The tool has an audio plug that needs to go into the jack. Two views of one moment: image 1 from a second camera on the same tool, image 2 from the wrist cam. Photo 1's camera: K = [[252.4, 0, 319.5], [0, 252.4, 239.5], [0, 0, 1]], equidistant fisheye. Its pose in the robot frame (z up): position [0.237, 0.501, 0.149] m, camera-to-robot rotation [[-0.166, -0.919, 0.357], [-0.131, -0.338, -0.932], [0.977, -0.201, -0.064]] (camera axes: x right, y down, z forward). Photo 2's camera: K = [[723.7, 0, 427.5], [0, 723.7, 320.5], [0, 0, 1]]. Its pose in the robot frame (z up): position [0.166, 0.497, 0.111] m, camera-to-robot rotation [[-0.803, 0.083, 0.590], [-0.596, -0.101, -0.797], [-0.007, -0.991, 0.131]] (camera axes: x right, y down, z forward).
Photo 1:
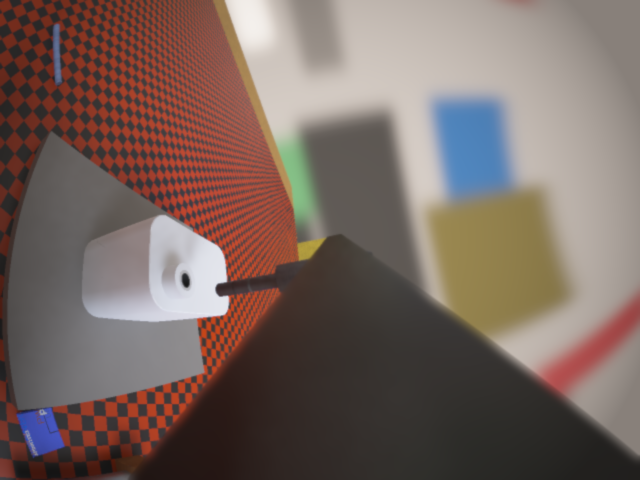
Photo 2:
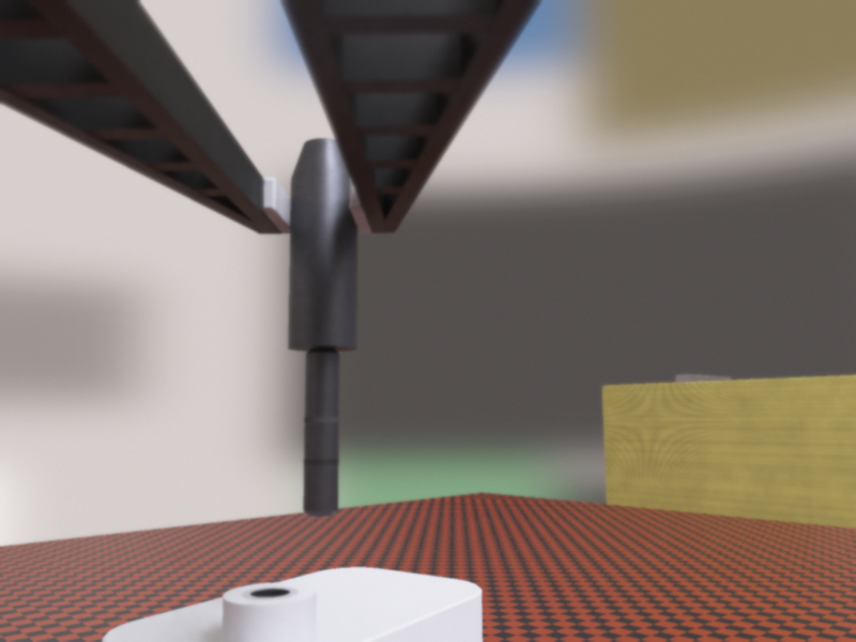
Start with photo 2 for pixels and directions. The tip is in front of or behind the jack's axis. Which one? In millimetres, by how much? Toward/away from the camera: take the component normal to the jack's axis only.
1.1 mm behind
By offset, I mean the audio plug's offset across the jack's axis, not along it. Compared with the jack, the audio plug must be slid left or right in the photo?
Left
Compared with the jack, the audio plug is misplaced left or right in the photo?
Right
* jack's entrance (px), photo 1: (185, 280)
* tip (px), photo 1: (217, 290)
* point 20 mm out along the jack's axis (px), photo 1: (223, 273)
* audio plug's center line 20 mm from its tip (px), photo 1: (257, 283)
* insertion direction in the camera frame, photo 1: [-0.98, 0.20, 0.06]
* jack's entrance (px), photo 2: (270, 593)
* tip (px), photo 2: (320, 514)
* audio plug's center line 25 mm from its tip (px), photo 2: (322, 375)
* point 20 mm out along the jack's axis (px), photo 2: (272, 476)
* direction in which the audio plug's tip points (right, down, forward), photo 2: [0.01, 0.99, -0.13]
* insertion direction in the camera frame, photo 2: [0.01, 0.99, -0.13]
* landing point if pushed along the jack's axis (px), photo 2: (319, 589)
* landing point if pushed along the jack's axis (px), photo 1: (194, 293)
